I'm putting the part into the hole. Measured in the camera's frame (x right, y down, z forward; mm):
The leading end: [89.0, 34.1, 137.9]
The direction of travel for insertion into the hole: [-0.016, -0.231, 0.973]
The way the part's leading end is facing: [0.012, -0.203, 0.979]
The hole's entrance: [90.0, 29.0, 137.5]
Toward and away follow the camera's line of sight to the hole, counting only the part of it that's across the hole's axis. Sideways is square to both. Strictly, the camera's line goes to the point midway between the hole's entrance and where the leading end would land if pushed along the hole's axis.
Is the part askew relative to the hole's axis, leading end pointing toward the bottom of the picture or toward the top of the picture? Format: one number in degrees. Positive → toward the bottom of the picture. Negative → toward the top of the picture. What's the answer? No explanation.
0
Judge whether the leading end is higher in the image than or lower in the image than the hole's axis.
Lower
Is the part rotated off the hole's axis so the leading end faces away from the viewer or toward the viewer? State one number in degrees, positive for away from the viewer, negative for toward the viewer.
+2
